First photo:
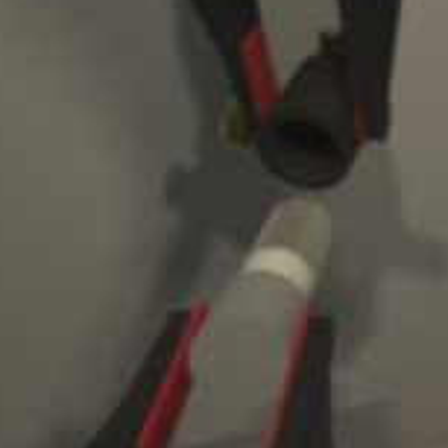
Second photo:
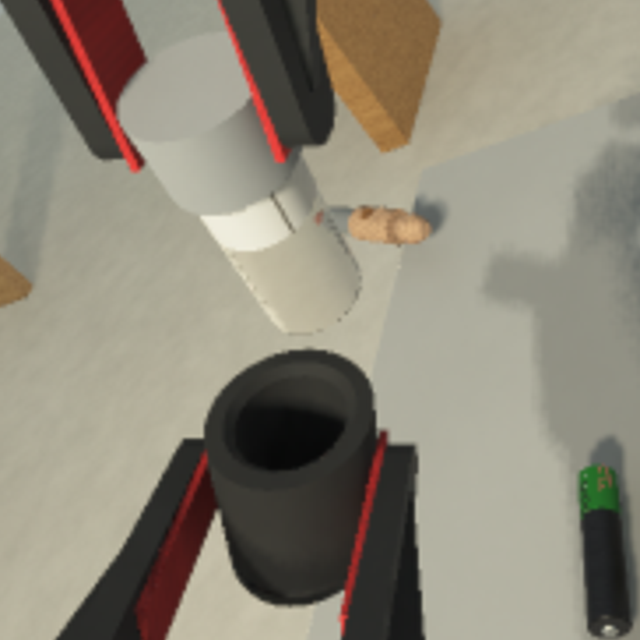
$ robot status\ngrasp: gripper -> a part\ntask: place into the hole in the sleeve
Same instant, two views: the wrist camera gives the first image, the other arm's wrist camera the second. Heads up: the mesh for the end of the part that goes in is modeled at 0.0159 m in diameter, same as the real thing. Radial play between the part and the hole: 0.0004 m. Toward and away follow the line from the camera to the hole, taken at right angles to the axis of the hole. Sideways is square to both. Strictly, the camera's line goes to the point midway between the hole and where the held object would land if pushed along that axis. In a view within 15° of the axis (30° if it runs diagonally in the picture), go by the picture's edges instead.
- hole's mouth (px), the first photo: (302, 150)
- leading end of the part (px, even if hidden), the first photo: (301, 226)
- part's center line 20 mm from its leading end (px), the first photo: (281, 271)
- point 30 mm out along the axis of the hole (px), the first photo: (252, 241)
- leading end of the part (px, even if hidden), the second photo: (316, 292)
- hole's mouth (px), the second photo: (290, 413)
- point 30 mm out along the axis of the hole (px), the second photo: (265, 258)
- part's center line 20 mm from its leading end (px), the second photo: (273, 221)
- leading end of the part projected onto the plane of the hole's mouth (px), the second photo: (320, 324)
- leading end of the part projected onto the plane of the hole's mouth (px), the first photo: (311, 206)
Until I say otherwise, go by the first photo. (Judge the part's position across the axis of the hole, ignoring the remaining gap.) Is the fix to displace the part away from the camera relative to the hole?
No
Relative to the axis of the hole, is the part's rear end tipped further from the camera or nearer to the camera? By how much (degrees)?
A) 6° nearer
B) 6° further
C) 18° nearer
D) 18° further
C
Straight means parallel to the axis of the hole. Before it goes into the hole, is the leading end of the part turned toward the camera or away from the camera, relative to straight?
away
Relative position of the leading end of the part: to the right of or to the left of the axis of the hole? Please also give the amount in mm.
8 mm right
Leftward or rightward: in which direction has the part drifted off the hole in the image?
Rightward
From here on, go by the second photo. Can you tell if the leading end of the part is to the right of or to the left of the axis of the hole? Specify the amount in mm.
6 mm right
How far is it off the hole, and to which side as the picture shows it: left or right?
6 mm to the right
